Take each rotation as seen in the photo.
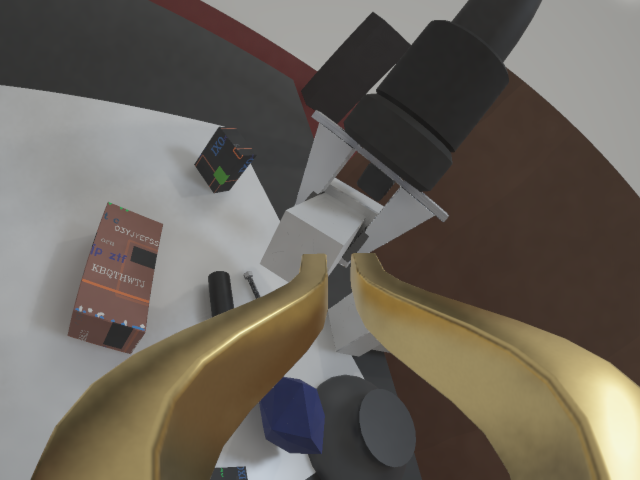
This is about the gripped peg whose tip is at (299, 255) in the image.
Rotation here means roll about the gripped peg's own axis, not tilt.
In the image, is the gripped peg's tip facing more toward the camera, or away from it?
toward

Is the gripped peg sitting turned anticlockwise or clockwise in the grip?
anticlockwise
